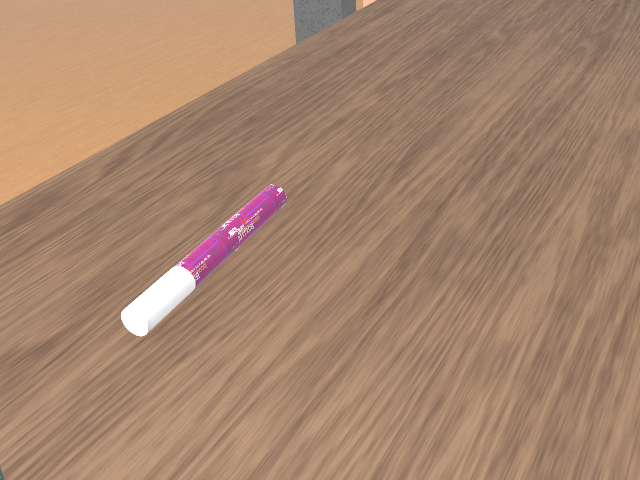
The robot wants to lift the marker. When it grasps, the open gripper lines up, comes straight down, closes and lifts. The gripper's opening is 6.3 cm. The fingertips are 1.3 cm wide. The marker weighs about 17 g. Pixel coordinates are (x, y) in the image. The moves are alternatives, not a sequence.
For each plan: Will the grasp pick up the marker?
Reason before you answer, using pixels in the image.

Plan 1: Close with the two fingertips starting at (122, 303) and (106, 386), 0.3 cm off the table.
Way in: clear.
The fingers overlap it by 1.1 cm from their tips.
They only catch its edge, so the first finger pushes it aside.
Answer: No

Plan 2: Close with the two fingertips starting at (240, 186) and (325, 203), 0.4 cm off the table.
Way in: clear.
Between the pads: nothing. They close 0.3 cm to the side of it.
Answer: No

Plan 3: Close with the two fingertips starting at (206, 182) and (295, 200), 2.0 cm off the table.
Way in: clear.
Between the pads: nothing. They close 0.4 cm short of it.
Answer: No

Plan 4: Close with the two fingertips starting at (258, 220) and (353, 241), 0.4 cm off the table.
Way in: a finger hits the marker at (248, 208).
Answer: No
